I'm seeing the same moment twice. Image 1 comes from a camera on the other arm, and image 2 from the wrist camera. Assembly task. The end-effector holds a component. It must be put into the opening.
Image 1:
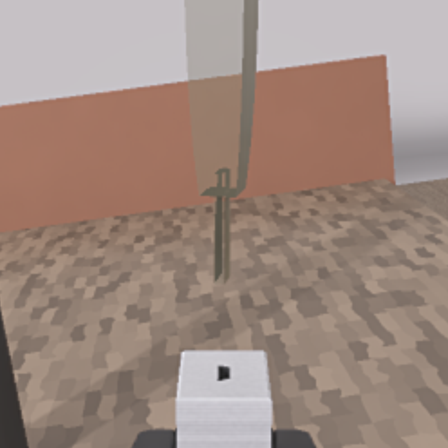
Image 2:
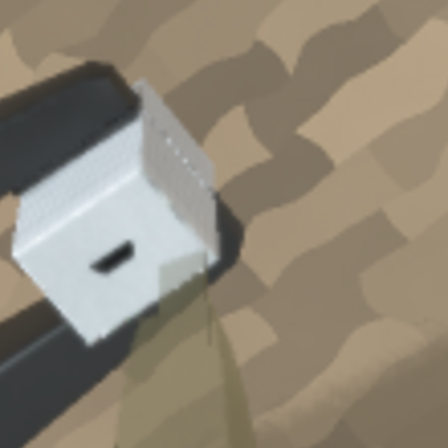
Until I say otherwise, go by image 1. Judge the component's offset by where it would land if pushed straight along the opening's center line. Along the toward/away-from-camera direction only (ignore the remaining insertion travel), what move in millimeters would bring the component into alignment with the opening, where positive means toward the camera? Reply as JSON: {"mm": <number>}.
{"mm": 8.4}
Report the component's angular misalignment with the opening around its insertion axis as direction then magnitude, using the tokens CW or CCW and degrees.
CW 14
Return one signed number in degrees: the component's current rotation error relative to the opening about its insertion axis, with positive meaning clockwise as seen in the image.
14
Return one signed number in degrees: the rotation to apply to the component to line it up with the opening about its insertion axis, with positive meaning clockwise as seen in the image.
-14
